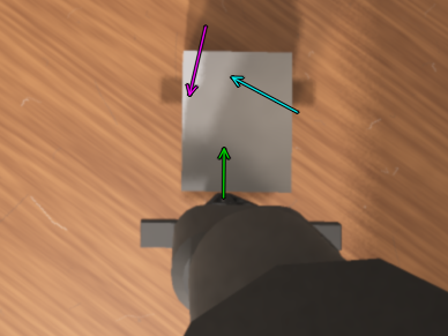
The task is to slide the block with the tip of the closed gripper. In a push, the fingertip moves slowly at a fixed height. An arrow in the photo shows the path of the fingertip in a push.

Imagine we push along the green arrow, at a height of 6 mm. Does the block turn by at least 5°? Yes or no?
No
